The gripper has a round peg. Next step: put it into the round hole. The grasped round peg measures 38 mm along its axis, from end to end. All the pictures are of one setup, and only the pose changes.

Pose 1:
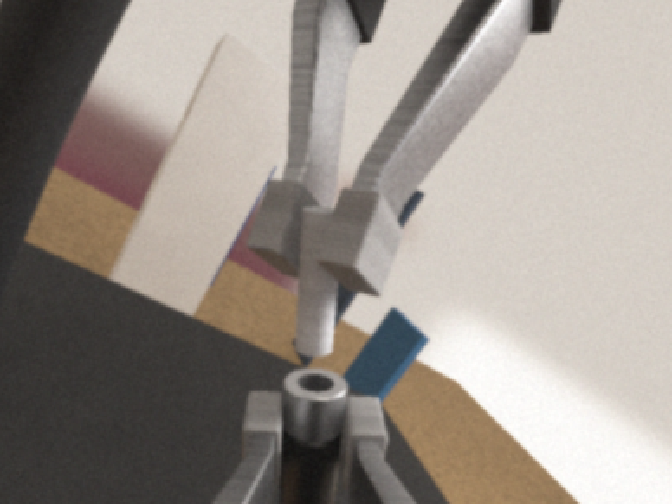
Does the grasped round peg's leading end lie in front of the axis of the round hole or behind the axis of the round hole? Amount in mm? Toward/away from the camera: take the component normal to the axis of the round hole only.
In front, 0.2 mm

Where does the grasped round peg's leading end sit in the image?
(313, 348)

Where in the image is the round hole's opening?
(315, 382)

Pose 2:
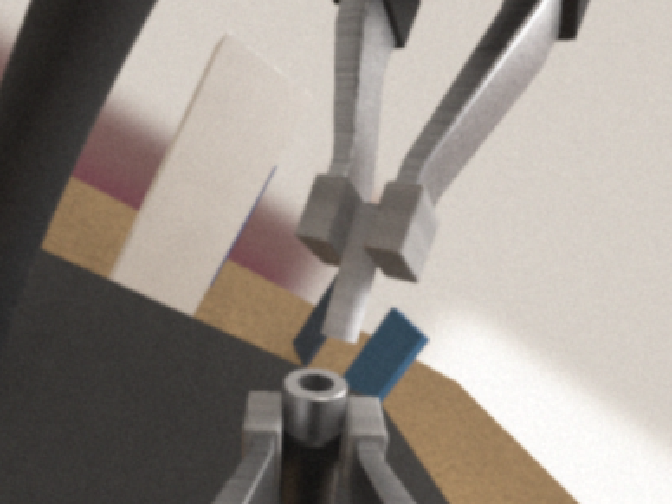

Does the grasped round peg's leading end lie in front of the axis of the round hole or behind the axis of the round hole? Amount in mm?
Behind, 5.7 mm

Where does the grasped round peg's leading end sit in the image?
(338, 337)

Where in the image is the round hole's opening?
(315, 382)

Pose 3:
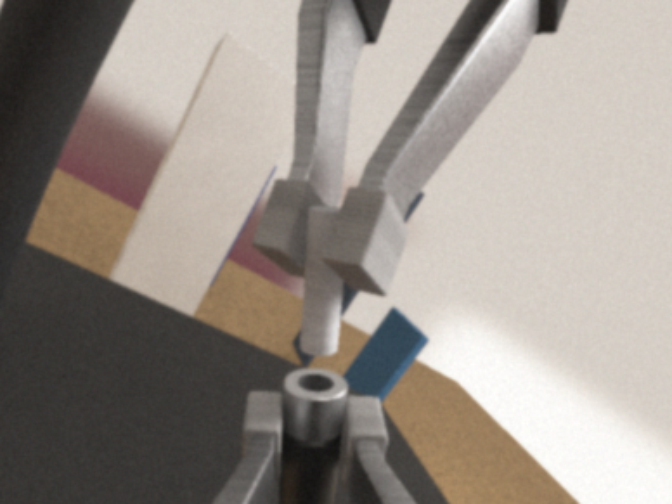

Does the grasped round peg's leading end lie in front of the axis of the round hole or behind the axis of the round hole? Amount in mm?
0.0 mm

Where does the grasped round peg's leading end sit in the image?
(318, 347)

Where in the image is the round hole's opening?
(315, 382)

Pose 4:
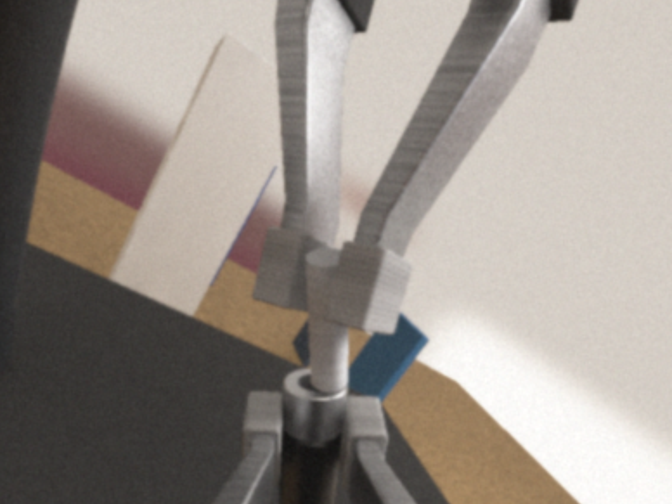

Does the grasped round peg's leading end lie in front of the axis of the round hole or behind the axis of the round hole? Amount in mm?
In front, 2.4 mm

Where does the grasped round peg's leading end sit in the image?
(329, 380)

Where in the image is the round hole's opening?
(315, 382)

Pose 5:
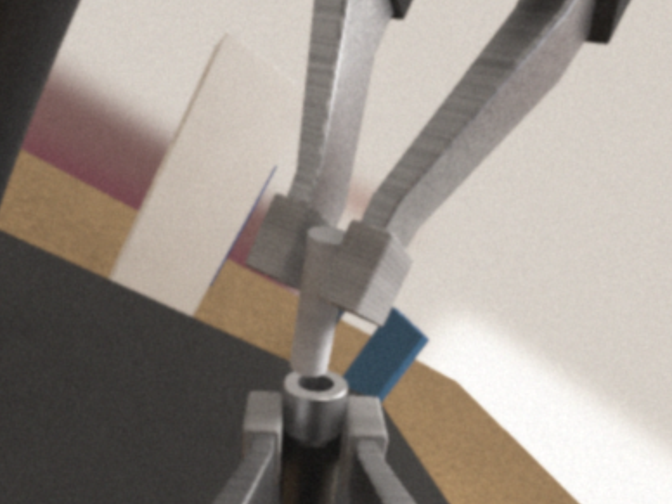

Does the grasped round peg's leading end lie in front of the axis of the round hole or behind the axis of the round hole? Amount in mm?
In front, 4.6 mm

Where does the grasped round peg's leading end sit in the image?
(308, 365)

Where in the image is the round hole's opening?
(315, 382)

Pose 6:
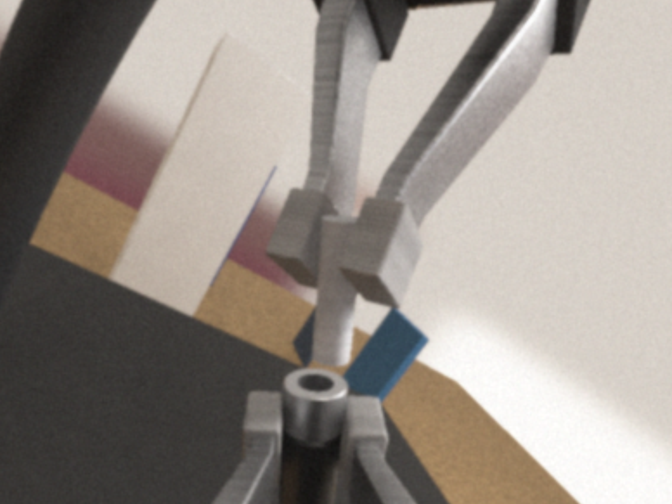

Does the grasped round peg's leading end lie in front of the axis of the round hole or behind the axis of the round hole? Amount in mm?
In front, 2.1 mm

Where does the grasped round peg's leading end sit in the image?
(330, 357)

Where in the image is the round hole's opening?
(315, 382)

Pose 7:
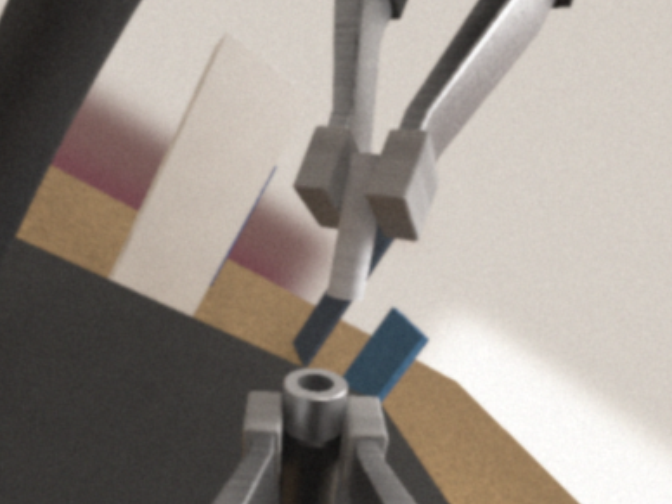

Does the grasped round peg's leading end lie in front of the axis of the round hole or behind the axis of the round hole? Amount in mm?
Behind, 10.1 mm

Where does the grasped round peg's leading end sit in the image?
(344, 296)

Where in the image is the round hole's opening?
(315, 382)

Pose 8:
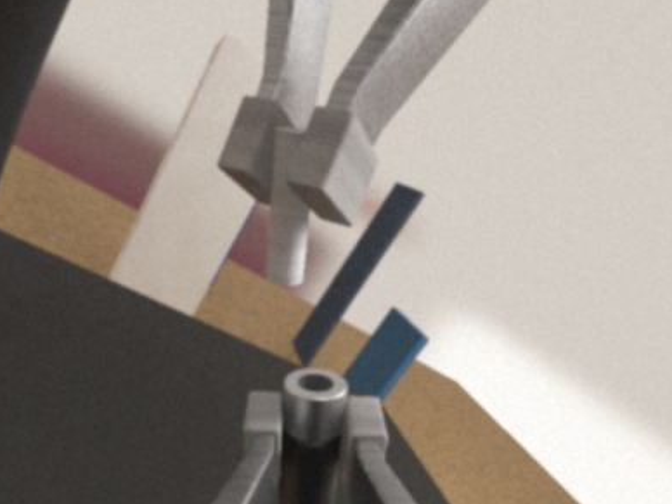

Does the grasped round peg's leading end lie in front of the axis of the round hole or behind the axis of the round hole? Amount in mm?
Behind, 8.6 mm

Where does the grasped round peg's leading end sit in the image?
(284, 278)

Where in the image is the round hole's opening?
(315, 382)
